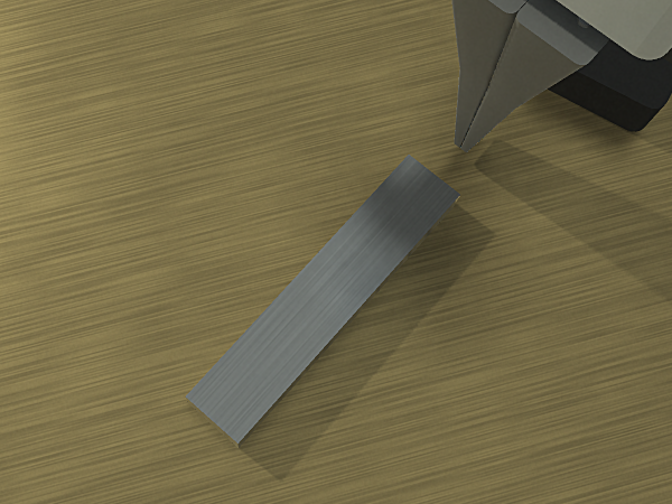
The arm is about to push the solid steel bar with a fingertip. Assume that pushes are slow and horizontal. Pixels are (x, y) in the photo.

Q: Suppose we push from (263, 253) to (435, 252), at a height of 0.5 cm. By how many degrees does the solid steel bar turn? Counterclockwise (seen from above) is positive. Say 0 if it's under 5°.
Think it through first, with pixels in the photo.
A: In the photo, it goes mostly right.
The center of mass is at (325, 297).
The push's line passes above the center of mass.
Pushing right, above the center of mass, turns it clockwise.
Answer: -25
